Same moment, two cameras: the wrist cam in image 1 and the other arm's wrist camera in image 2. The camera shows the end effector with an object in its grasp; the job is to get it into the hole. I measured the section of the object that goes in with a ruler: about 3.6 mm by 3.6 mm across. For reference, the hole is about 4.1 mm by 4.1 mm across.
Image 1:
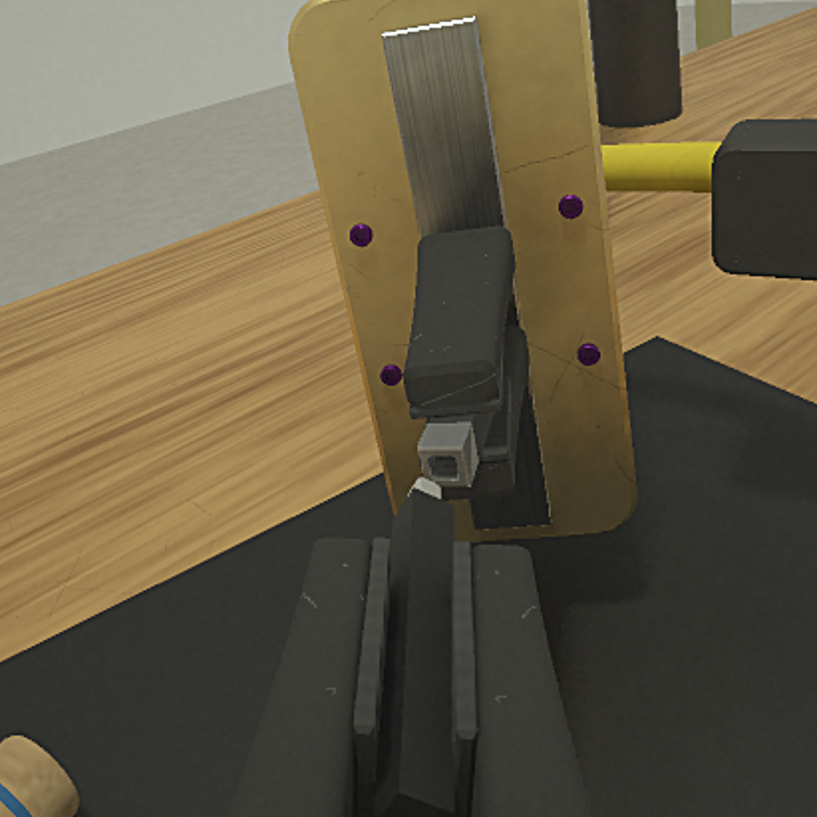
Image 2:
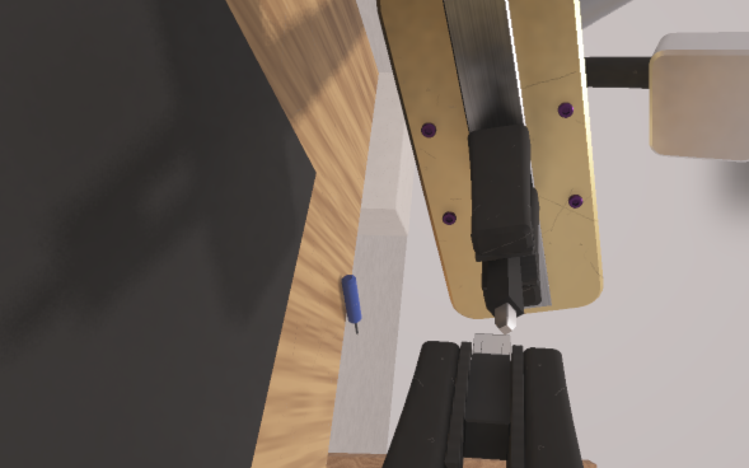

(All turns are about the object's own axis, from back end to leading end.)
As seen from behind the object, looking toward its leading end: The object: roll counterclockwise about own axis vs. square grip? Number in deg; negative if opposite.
-26
